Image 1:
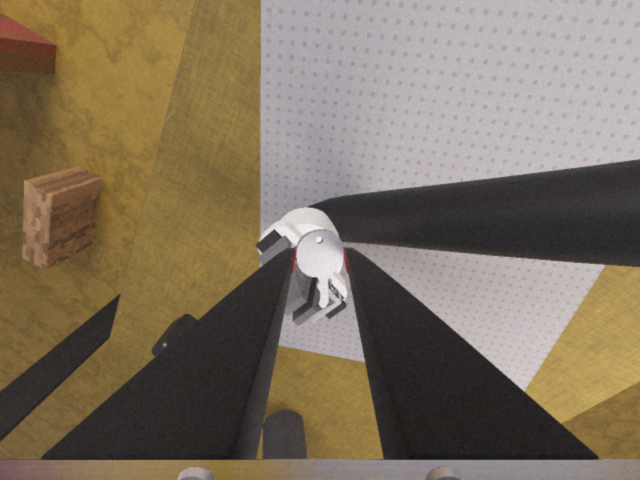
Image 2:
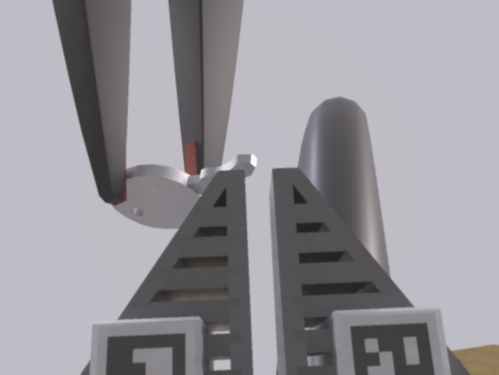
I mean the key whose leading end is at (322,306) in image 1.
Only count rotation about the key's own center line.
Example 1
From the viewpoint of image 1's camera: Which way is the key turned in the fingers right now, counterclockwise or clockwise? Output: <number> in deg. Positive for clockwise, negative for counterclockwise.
-16
